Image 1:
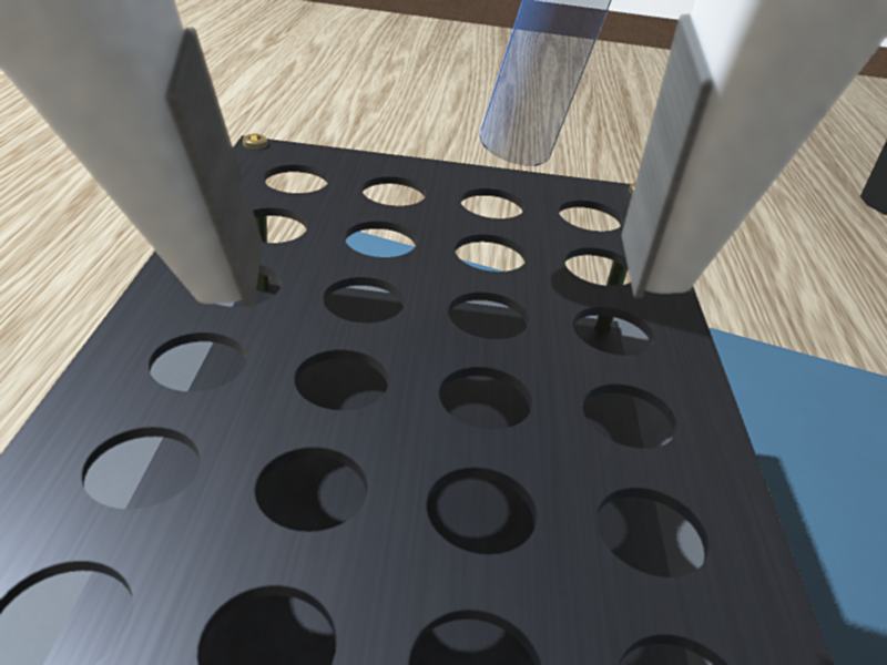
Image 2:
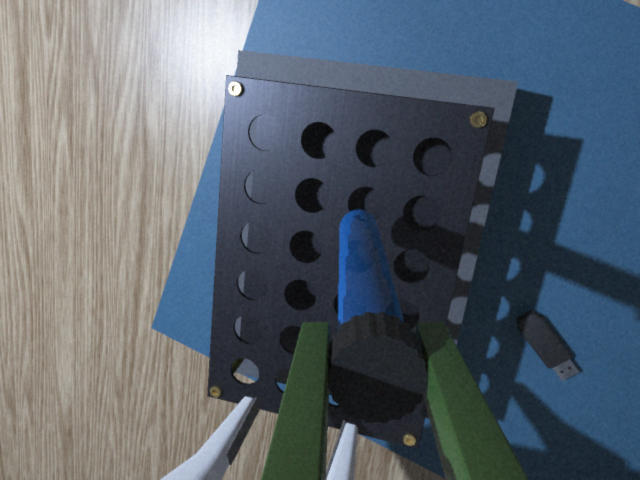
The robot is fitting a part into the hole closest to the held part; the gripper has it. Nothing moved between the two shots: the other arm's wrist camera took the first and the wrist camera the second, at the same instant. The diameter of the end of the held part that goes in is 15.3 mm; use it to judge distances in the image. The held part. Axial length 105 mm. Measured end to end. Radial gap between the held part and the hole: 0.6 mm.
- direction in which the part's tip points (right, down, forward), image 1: [-0.26, 0.76, 0.59]
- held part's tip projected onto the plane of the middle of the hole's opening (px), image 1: (494, 261)
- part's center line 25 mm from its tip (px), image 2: (360, 246)
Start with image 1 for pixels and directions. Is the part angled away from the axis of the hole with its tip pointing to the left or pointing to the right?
left
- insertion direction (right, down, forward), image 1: [-0.10, 0.81, 0.58]
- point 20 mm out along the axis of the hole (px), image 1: (503, 171)
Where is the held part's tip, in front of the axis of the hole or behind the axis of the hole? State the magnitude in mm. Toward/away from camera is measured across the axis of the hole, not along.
4.1 mm in front
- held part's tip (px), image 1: (513, 149)
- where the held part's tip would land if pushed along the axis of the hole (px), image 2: (366, 213)
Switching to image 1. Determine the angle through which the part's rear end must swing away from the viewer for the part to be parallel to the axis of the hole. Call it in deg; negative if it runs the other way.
0
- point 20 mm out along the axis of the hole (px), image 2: (360, 213)
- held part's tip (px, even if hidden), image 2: (358, 227)
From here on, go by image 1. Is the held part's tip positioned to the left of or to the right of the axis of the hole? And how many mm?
1.2 mm right
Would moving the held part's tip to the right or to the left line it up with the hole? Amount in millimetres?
1.2 mm left
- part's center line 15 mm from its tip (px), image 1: (538, 79)
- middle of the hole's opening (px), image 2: (365, 204)
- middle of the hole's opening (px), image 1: (490, 252)
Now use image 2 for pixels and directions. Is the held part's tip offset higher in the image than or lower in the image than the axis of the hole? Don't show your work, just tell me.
lower
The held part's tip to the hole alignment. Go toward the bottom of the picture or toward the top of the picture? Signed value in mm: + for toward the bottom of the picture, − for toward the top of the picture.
-4.3
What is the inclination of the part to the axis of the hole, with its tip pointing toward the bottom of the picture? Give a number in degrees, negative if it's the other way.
-2
